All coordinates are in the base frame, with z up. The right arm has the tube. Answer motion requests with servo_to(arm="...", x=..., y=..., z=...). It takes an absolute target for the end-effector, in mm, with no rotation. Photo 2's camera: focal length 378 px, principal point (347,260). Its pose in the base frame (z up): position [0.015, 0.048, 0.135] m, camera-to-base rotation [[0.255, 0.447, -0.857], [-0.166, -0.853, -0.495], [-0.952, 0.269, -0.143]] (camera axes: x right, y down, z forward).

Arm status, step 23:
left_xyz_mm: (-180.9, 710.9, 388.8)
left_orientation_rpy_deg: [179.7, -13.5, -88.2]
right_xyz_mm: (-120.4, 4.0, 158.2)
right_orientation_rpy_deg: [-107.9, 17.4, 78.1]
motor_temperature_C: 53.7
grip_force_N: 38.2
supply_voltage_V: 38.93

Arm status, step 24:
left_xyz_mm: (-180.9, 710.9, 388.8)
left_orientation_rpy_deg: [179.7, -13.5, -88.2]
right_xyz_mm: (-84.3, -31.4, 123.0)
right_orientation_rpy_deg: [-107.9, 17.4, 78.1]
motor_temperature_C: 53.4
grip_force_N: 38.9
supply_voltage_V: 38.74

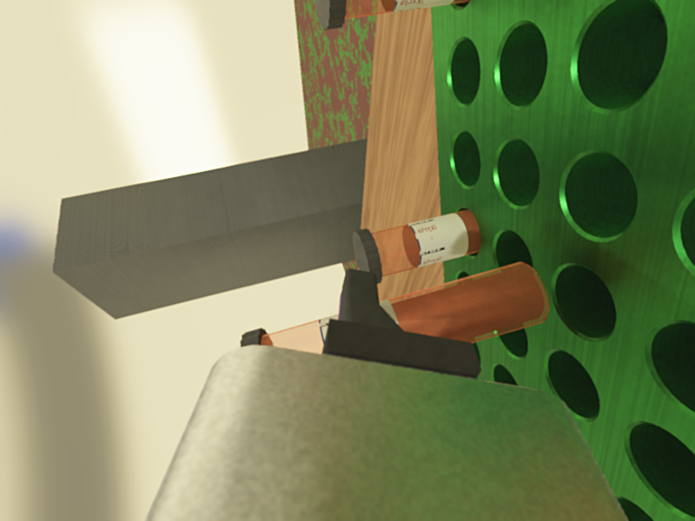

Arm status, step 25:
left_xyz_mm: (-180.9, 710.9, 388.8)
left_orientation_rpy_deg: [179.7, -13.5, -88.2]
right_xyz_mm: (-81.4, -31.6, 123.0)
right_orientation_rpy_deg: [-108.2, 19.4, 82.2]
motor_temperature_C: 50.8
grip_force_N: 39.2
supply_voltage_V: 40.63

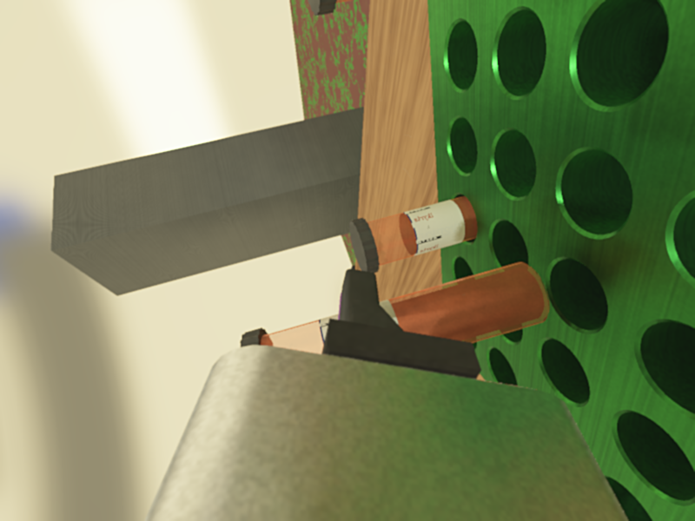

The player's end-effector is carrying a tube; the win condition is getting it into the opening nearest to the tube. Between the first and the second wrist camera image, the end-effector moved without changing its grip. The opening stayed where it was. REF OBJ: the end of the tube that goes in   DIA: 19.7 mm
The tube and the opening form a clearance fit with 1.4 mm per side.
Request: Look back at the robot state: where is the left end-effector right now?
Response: (-180.9, 710.9, 388.8)
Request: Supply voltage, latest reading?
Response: 40.63 V
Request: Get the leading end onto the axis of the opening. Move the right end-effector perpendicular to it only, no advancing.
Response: servo_to(arm="right", x=-74.8, y=-32.1, z=123.0)
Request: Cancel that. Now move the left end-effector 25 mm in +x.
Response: servo_to(arm="left", x=-155.9, y=710.9, z=388.8)
